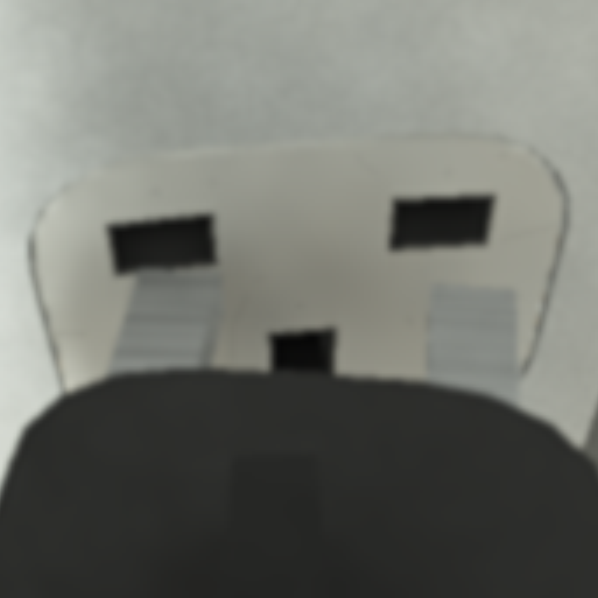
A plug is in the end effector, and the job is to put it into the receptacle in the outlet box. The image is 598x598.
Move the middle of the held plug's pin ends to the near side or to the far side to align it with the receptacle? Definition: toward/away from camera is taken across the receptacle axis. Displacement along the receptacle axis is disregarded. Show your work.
Tip at (327, 382), receptacle at (302, 310)
Gap along the axis ≈ 7.3 mm
Pushed straight in, it lands at (315, 315)
Its miss has a component of 6.8 px to the far side
Scale that way ≈ 7.61 px/mm
Offset = 6.8 / 7.61 = 0.9 mm
=> near side
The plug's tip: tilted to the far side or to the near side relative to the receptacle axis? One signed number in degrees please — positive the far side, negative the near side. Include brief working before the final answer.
If it were straight, the plug would be seen about 53° from end-on
It's seen about 44° from end-on
Its back end leans 53 - 44 = 9° to the near side, so its tip points to the far side
=> +9
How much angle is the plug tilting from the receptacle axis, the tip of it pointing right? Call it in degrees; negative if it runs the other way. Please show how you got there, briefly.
Tip at (327, 382)
10 mm back along its center line: (315, 472)
If it were straight, that would be at (343, 484)
The difference has a component of 26.5 px left
At about 13.07 px/mm, that's 26.5 / 13.07 = 2.0 mm
Its back end leans asin(2.0 / 10) = 12° that way, so its tip points right
=> +12
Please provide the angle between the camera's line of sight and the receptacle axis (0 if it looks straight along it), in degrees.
49
